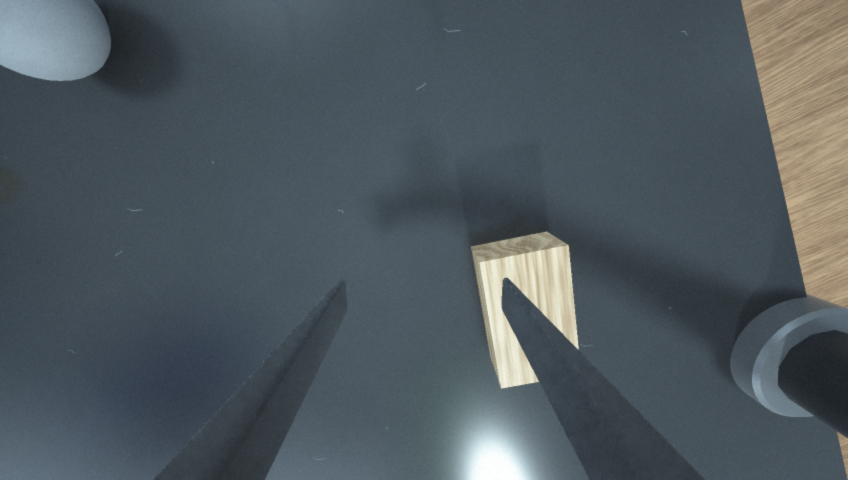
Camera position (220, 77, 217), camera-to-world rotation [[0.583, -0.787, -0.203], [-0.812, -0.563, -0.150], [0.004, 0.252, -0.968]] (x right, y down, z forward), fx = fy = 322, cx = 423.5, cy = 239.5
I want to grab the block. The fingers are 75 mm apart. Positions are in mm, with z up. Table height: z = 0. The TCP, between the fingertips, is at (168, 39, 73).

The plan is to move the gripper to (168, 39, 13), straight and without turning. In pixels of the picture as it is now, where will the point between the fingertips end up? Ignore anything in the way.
(423, 256)

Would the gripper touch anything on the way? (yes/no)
yes
